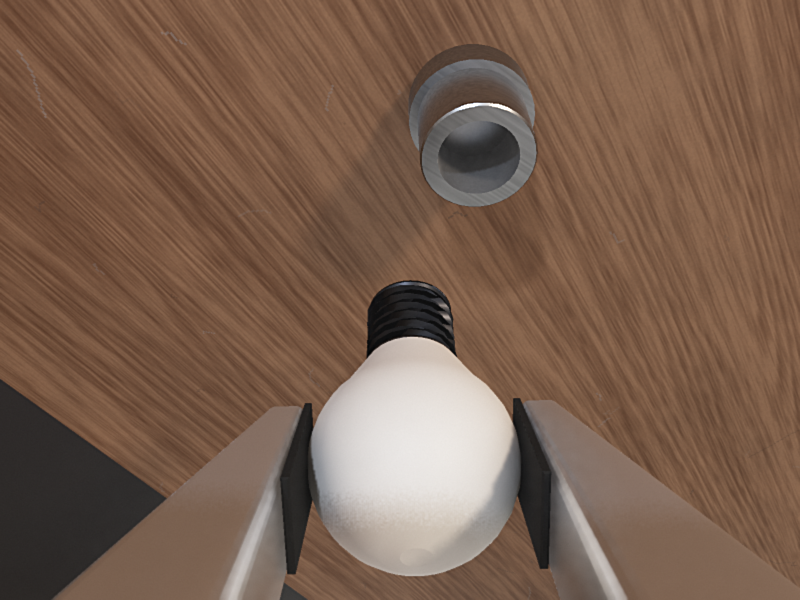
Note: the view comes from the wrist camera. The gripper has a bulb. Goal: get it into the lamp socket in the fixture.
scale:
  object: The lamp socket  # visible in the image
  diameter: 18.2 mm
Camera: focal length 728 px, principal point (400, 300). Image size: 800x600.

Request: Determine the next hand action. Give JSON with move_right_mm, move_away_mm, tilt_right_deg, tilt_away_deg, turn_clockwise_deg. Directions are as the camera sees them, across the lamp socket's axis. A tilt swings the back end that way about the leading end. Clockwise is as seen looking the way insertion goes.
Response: {"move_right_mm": 17.5, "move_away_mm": -12.8, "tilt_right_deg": 0, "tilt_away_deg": 2, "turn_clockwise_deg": 0}
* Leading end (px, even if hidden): (409, 311)
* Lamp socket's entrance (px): (478, 158)
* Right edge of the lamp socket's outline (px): (520, 153)
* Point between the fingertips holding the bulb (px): (413, 440)
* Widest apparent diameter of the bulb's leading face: 77 px
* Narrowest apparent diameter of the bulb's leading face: 59 px
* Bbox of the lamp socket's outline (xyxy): [437, 121, 520, 193]
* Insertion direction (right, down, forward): [-0.01, -0.66, 0.75]
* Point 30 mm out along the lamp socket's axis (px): (493, 239)
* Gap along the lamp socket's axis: 33.6 mm
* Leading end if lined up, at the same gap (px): (495, 251)
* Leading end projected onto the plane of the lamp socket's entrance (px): (406, 215)
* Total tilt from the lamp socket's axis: 2°
